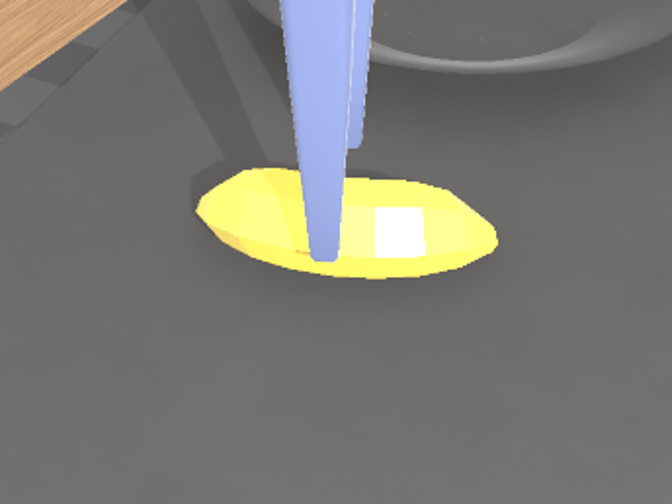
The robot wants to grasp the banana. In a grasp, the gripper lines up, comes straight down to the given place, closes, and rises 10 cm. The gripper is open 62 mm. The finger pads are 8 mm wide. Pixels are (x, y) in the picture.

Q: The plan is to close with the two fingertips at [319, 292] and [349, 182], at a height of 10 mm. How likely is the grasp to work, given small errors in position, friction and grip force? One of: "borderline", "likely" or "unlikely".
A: likely
